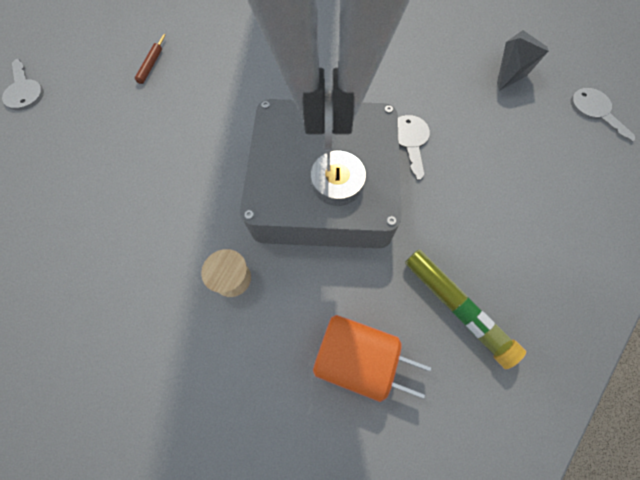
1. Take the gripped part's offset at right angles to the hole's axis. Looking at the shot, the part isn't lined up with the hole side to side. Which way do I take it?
Right
